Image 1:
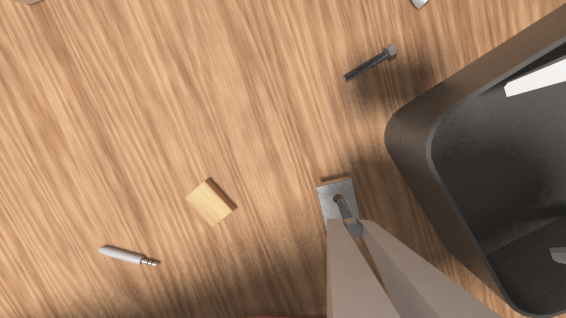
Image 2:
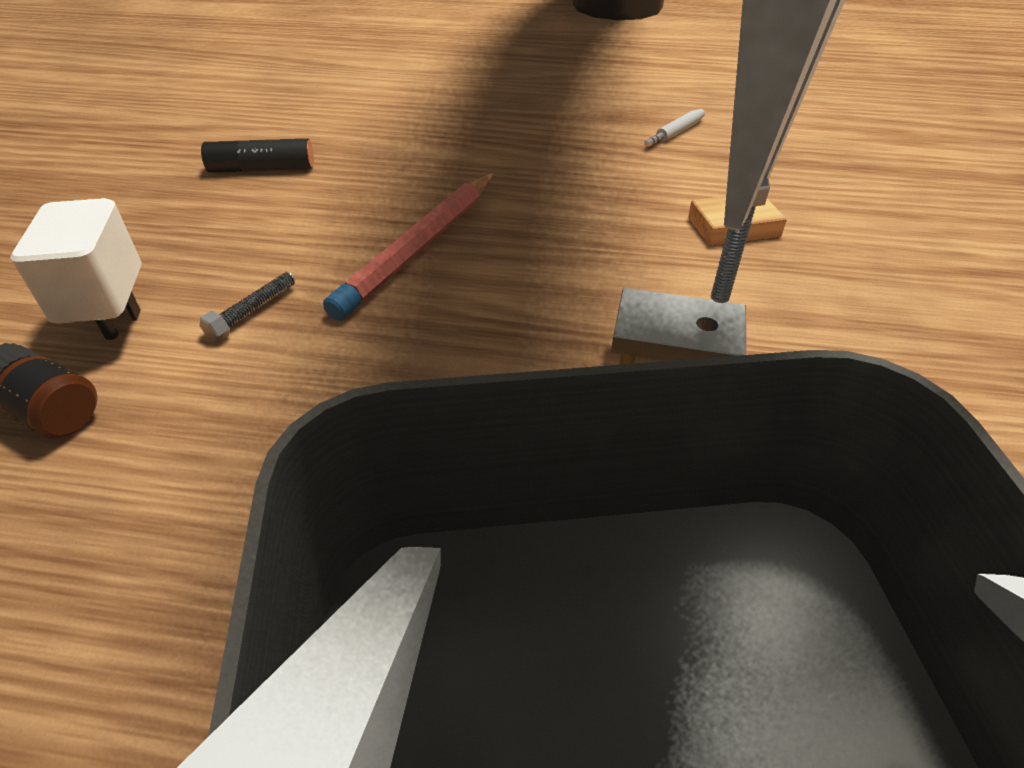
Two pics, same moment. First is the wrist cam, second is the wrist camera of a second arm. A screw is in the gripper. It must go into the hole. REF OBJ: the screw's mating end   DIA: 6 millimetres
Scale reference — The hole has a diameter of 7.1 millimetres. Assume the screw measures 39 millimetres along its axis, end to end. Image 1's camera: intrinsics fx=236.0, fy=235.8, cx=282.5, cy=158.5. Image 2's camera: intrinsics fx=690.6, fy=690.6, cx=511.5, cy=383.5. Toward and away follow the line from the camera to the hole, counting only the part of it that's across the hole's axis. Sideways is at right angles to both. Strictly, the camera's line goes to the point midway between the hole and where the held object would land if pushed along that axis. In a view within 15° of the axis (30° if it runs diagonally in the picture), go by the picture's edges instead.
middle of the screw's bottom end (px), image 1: (341, 202)
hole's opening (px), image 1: (337, 198)
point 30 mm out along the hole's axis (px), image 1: (347, 216)
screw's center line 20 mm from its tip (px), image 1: (346, 215)
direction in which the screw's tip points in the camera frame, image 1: [0.08, -0.20, 0.98]
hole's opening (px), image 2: (707, 324)
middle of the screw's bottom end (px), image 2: (719, 298)
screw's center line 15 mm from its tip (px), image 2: (731, 256)
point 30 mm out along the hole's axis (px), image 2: (728, 244)
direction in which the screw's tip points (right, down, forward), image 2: [-0.02, 0.74, 0.68]
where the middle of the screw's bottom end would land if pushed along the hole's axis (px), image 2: (712, 325)
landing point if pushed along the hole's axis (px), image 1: (337, 196)

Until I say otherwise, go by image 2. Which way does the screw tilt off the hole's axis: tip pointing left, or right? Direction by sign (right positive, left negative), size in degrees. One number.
0

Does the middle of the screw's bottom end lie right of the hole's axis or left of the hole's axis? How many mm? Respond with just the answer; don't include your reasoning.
2 mm right

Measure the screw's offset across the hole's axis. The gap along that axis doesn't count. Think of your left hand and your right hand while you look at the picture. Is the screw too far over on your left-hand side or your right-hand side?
It's too far over on the right-hand side.

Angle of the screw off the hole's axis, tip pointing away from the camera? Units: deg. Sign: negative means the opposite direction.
-3

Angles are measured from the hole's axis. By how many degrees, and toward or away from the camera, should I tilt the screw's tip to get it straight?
3 degrees, away from the camera.

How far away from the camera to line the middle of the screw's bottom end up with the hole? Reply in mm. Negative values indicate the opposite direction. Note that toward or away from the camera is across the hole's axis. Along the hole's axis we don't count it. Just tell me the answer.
0

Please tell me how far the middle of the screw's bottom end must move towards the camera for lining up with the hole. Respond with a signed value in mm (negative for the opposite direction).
0

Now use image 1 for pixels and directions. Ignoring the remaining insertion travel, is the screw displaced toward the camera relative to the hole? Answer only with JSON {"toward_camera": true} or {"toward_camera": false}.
{"toward_camera": true}

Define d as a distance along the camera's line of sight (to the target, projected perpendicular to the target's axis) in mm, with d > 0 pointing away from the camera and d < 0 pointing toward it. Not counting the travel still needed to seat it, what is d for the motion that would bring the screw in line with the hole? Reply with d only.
1
